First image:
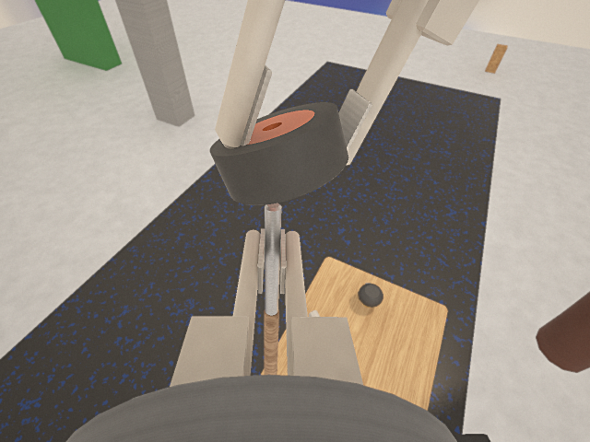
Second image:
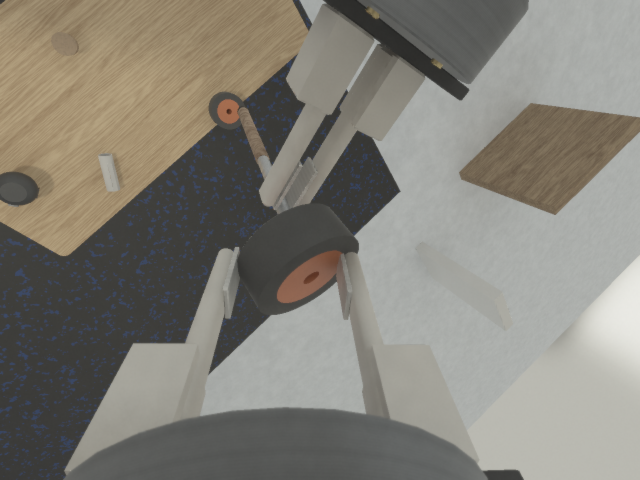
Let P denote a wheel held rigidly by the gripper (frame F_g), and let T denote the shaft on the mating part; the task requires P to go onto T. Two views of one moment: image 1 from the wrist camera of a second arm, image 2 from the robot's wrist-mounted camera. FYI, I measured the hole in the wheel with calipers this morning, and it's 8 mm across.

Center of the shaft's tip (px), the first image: (273,204)
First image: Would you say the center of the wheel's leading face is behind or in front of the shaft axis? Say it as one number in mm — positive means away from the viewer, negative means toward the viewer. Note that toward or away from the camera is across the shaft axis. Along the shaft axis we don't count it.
0
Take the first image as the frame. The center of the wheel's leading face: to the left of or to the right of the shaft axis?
Right
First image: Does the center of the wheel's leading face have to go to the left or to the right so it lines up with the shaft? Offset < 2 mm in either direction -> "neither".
Left
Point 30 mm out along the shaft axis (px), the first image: (274,137)
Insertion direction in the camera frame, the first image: [-0.05, 0.83, 0.55]
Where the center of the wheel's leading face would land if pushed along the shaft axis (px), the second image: (279,223)
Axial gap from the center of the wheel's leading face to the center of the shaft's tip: 15 mm
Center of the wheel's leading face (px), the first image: (288,173)
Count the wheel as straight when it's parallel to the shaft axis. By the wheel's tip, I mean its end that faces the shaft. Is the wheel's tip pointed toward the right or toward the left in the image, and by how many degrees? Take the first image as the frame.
Toward the right, 20°
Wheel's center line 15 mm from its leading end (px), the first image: (276,138)
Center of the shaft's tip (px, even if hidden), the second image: (290,226)
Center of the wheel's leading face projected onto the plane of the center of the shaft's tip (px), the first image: (286,205)
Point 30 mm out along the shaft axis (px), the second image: (308,269)
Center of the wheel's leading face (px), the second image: (287,244)
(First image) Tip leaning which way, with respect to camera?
Toward the camera.
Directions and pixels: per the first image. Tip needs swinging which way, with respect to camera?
Away from the camera.
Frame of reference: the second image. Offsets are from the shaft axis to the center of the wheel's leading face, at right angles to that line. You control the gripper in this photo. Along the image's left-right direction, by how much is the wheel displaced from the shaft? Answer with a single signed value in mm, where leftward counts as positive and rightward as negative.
+4 mm
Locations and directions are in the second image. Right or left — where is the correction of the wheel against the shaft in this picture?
Right
